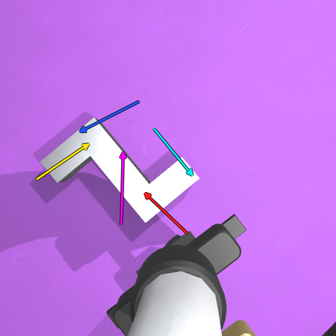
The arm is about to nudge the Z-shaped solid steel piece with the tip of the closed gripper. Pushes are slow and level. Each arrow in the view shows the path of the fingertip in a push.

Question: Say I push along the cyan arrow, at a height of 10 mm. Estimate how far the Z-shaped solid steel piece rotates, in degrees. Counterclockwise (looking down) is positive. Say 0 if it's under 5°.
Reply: -15

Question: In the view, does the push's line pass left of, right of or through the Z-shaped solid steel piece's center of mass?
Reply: Right of it

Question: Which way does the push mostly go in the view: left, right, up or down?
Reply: down

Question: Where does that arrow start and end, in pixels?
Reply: From [154, 129] to [191, 174]
